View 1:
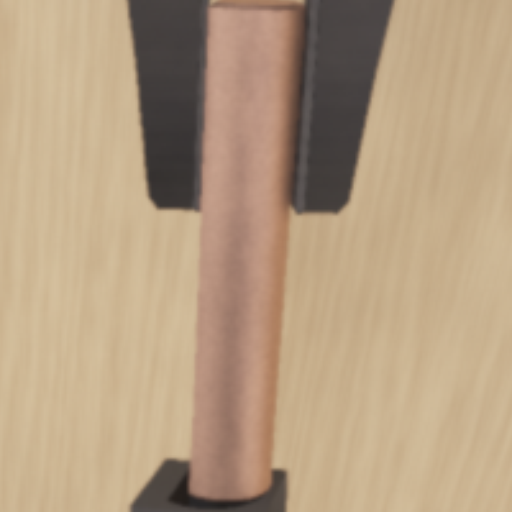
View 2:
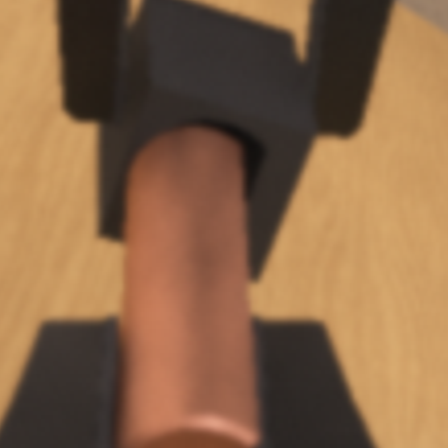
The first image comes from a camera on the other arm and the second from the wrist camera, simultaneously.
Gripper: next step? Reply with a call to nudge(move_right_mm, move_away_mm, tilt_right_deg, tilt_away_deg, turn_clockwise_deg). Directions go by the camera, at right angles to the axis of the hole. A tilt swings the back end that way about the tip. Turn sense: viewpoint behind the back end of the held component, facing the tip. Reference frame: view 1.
nudge(-1.6, 0.5, -2, 1, 7)
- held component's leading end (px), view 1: [222, 483]
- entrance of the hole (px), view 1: [211, 487]
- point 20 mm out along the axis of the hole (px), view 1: [212, 352]
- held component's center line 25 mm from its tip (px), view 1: [231, 312]
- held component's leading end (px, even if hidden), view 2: [192, 185]
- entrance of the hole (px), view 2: [206, 186]
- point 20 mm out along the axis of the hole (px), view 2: [215, 270]
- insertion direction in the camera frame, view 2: [-0.06, -0.49, 0.87]
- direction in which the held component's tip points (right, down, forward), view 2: [-0.02, -0.47, 0.88]
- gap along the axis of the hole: 0.9 mm
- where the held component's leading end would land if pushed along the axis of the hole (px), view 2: [192, 181]
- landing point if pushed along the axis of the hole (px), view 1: [222, 488]
